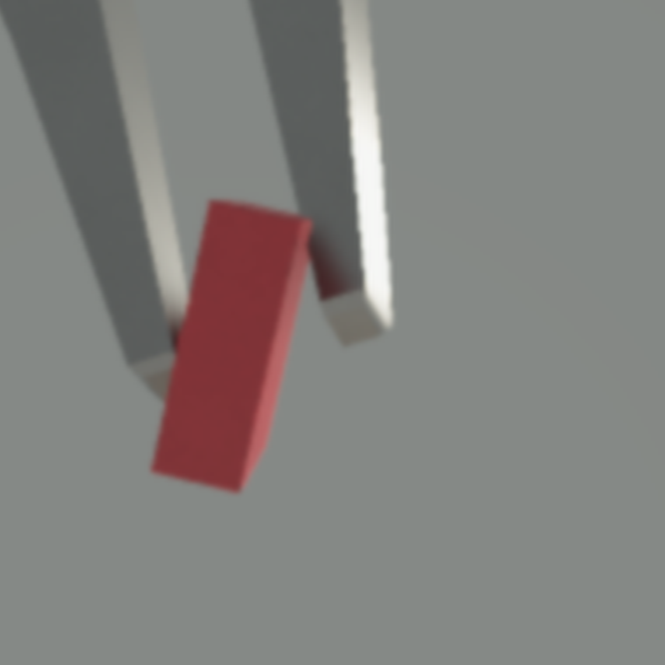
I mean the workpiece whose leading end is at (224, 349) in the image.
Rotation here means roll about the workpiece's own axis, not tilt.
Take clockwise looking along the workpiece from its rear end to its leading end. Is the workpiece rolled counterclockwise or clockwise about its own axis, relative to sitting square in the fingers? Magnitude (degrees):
31.2° counterclockwise
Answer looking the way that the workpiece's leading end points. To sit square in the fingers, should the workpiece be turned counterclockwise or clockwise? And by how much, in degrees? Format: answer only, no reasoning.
31.2° clockwise
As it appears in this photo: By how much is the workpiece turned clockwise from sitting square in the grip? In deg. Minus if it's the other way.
31.2
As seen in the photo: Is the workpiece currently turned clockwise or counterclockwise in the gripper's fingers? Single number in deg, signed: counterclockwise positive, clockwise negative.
-31.2
